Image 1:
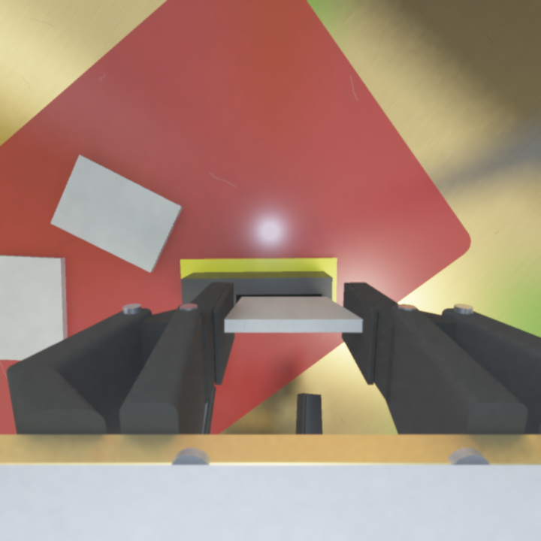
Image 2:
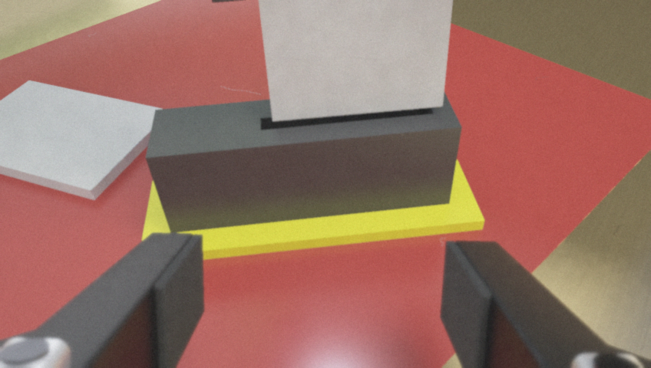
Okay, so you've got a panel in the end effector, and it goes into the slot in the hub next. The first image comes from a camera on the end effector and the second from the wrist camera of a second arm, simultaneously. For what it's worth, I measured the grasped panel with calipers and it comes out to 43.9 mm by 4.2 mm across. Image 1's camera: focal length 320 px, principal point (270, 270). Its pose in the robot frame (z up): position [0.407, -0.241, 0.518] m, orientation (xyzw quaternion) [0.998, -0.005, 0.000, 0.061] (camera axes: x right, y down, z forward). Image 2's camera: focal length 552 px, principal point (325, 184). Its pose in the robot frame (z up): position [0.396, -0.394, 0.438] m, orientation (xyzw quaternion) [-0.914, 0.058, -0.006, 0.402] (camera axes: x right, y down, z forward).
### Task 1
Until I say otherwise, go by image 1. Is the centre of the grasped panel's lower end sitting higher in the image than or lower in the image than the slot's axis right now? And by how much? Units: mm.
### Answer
0.4 mm lower
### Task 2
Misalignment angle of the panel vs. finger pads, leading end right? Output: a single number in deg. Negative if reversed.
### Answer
0
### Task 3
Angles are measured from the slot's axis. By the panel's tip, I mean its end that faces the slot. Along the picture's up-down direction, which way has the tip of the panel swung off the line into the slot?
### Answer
Downward
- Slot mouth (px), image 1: (278, 299)
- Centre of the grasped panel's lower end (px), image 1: (284, 300)
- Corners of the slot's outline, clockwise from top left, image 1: (235, 294), (321, 293), (321, 303), (236, 304)
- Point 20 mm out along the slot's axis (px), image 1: (280, 308)
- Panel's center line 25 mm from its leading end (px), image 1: (286, 307)
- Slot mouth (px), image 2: (346, 116)
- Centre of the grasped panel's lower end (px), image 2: (357, 110)
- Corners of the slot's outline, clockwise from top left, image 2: (260, 118), (428, 102), (433, 113), (260, 130)
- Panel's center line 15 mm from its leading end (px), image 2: (356, 56)
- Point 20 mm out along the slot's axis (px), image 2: (345, 47)
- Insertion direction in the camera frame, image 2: [0.04, 0.74, 0.68]
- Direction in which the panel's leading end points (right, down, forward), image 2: [0.04, 0.79, 0.61]
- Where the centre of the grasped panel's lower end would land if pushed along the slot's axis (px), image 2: (357, 115)
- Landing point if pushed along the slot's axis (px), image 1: (284, 299)
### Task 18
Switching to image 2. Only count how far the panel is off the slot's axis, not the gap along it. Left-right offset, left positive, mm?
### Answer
-2.8 mm
